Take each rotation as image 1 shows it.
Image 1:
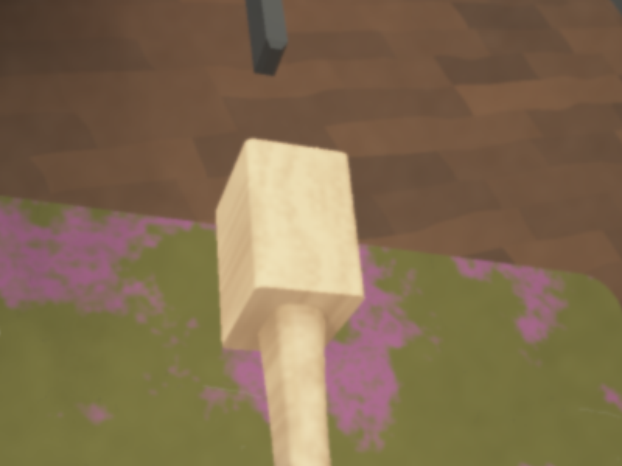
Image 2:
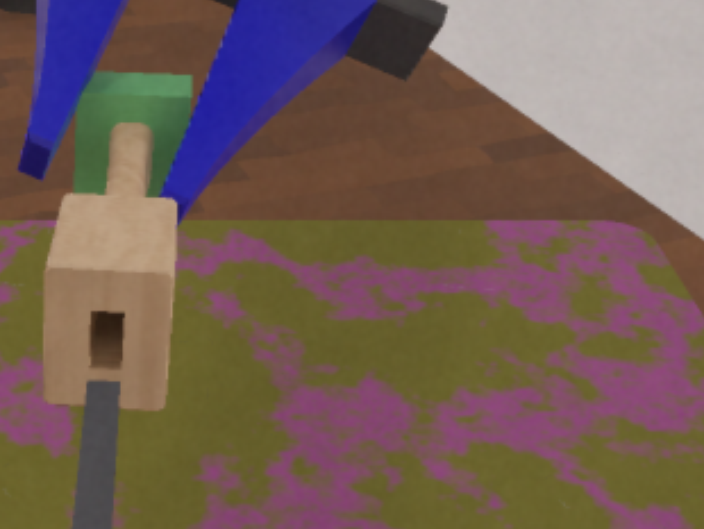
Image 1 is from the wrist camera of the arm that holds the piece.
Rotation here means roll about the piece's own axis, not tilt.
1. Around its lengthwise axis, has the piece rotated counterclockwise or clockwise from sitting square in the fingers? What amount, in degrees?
Clockwise, 19°

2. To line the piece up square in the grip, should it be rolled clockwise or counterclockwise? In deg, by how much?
Counterclockwise, 19°

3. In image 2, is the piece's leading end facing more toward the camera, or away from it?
Toward
